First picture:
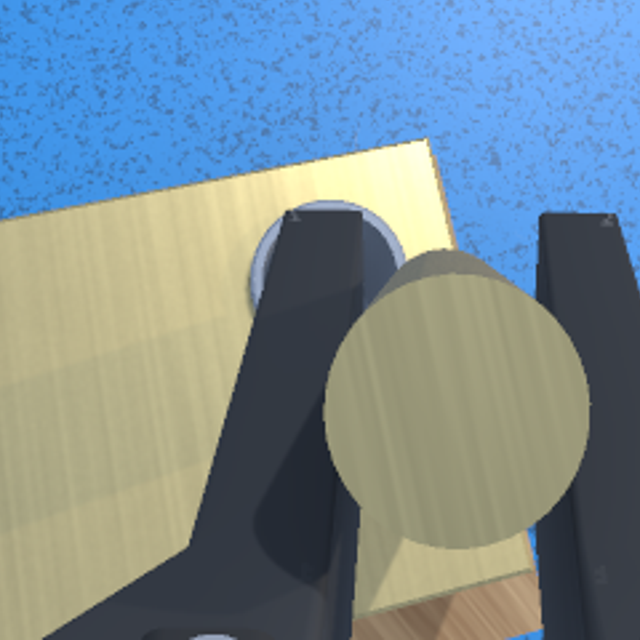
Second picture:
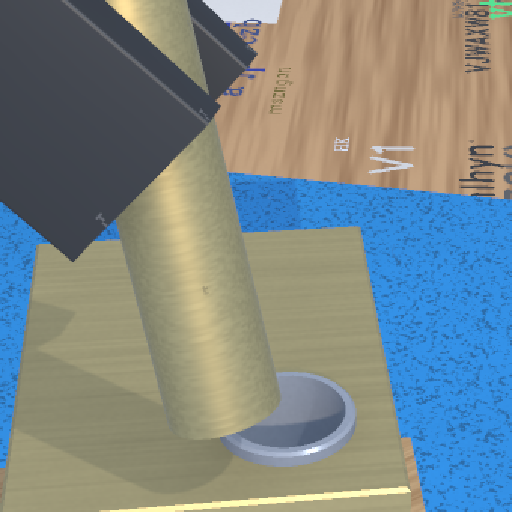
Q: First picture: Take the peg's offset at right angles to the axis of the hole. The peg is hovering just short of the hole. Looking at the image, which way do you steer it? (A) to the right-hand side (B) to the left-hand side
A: B
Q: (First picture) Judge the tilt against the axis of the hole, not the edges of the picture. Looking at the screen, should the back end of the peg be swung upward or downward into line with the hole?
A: upward
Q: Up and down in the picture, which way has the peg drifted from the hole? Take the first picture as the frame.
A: Down
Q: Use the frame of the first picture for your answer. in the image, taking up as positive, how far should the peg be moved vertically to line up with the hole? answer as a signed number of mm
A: +5.4 mm
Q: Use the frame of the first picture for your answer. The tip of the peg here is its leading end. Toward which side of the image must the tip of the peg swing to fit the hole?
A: Left
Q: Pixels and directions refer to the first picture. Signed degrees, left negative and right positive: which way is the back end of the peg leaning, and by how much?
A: -7.4°
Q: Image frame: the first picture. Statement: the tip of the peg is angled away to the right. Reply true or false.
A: true
